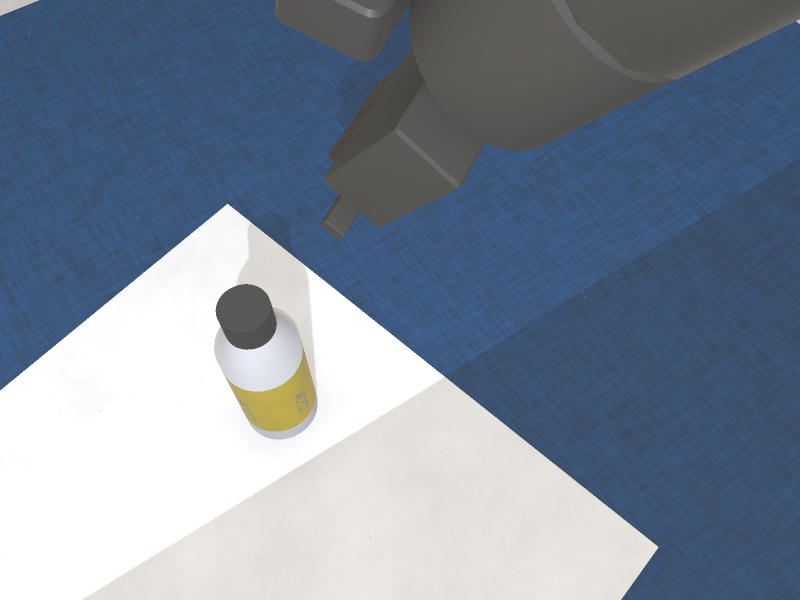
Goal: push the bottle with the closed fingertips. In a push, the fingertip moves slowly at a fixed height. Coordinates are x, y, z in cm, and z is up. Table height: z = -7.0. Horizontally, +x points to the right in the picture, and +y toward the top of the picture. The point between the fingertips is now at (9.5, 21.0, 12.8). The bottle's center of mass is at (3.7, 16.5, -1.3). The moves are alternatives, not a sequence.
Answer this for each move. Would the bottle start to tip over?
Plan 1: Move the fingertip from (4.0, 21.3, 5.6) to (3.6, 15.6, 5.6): Yes
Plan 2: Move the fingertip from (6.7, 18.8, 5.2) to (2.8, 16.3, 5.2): Yes
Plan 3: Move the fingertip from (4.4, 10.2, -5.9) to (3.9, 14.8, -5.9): No
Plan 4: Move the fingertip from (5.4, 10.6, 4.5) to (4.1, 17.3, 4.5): Yes
